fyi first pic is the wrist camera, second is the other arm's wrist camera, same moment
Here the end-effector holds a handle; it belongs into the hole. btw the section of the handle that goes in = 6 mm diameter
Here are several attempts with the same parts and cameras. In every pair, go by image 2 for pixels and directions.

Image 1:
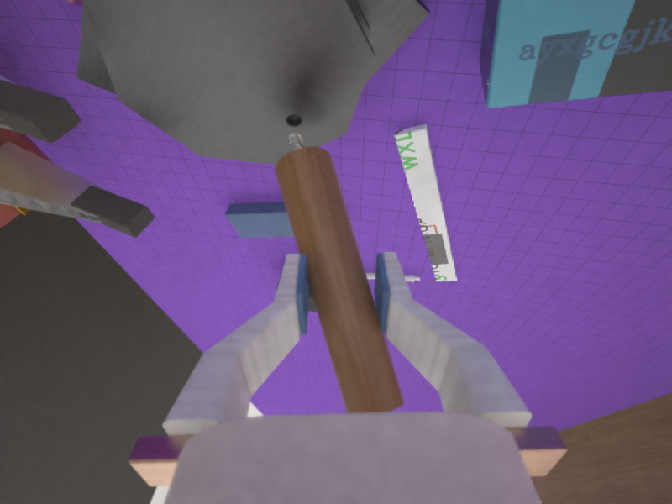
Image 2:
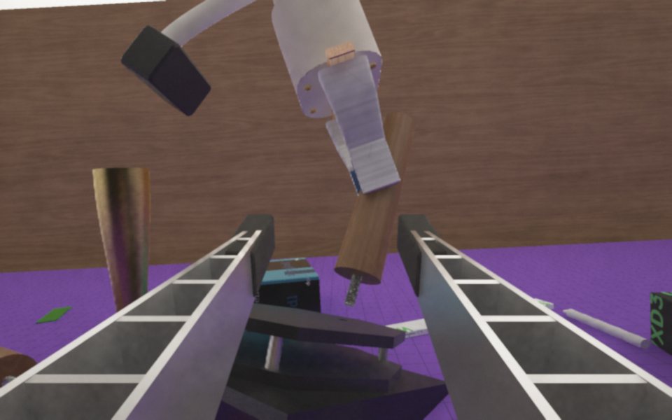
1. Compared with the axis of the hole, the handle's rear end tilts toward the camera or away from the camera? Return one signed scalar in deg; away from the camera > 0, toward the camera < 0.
12
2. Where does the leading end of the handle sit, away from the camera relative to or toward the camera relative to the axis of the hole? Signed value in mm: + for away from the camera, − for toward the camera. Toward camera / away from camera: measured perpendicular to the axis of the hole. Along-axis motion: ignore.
0.0
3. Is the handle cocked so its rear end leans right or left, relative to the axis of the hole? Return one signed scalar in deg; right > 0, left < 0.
8

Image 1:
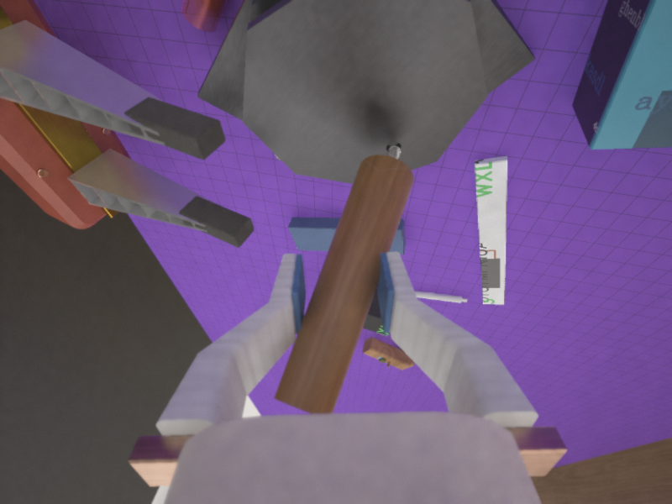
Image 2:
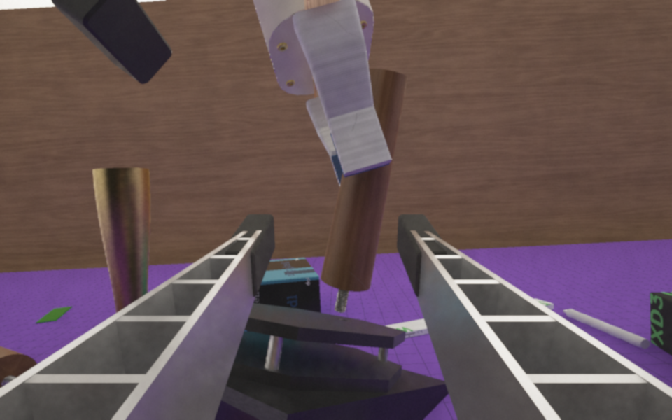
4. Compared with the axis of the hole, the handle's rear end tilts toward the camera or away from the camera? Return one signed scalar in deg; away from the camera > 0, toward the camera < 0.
-20
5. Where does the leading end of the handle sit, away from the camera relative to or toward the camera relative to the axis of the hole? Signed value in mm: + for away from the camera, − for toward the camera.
-0.3
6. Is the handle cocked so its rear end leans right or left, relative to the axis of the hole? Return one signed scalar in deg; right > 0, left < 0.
3

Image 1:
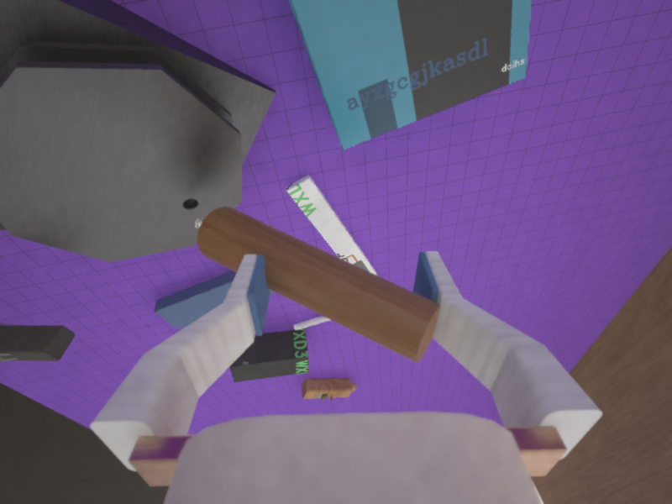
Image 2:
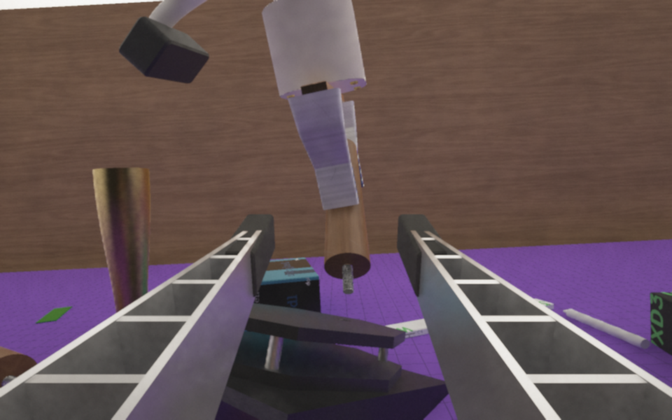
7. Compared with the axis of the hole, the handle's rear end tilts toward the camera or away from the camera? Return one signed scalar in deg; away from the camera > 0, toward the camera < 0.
31
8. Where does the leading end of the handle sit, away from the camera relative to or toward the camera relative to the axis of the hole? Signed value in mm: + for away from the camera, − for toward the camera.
1.6
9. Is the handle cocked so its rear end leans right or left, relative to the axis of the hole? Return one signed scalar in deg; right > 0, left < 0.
-9

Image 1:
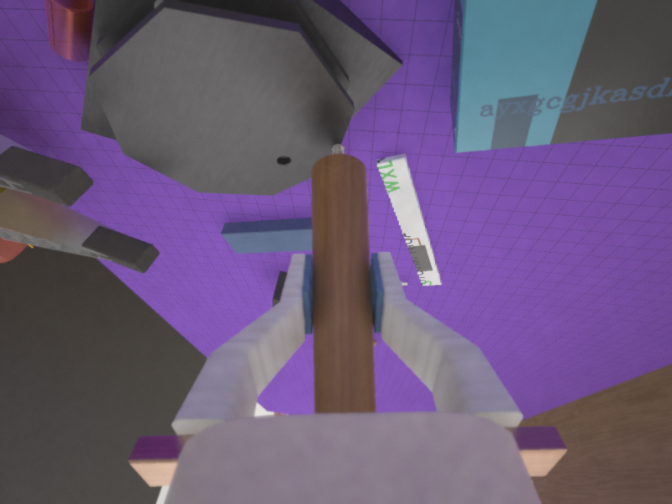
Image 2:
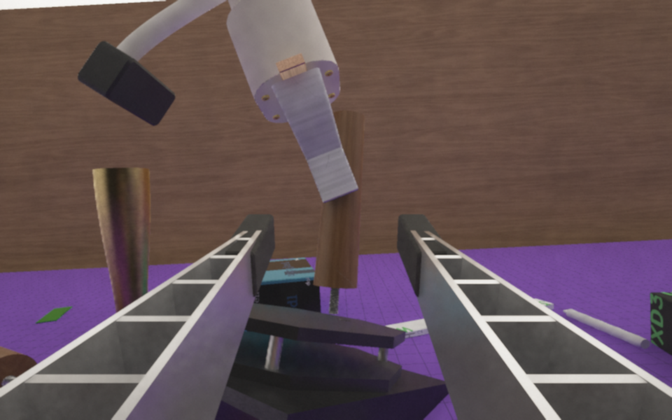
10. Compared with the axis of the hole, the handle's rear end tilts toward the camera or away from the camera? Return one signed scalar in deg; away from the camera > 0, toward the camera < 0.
-6
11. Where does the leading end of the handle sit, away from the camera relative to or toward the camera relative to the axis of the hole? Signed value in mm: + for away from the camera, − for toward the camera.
28.3
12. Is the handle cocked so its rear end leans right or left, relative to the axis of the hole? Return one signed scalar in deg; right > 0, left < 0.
-4

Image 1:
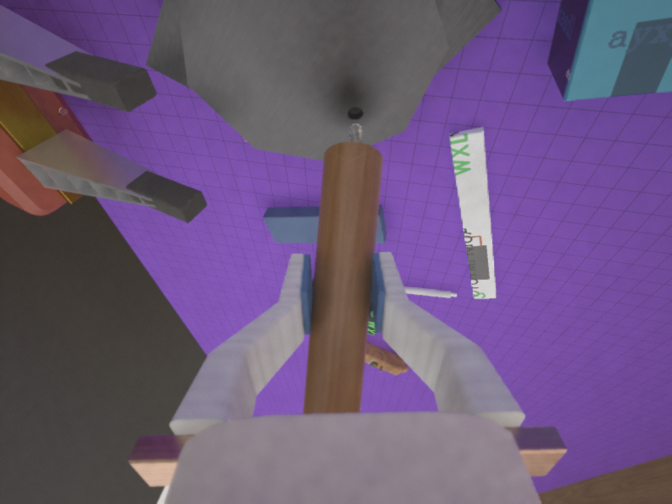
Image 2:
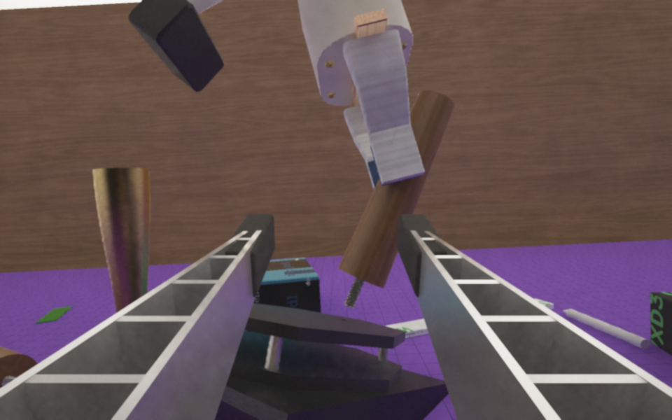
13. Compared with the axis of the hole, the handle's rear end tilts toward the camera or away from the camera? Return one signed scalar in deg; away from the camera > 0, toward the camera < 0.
-6
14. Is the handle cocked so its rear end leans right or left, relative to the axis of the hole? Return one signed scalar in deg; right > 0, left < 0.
15
